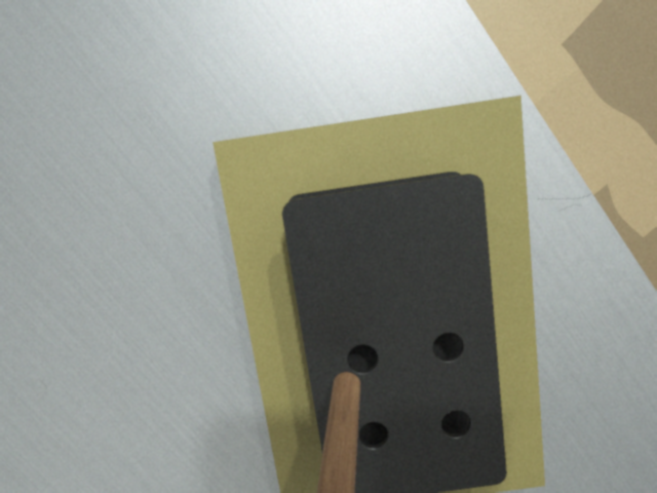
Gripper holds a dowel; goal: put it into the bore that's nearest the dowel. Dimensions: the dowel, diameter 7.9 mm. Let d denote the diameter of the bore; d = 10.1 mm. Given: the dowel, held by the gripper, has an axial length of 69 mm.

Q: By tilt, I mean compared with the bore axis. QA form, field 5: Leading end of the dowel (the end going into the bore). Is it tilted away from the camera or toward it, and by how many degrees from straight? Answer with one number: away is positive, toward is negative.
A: -5°
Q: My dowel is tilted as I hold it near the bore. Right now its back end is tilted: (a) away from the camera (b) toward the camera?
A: a
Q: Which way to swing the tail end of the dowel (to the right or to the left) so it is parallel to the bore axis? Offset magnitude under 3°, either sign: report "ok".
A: right
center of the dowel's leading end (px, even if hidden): [347, 382]
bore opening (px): [362, 359]
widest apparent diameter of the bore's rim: 31 px
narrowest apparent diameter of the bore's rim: 28 px
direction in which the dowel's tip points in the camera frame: [0.10, -0.30, 0.95]
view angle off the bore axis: 26°
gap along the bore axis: 13.6 mm
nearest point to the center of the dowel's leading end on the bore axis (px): [366, 379]
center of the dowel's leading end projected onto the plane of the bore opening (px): [345, 361]
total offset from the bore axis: 5.8 mm
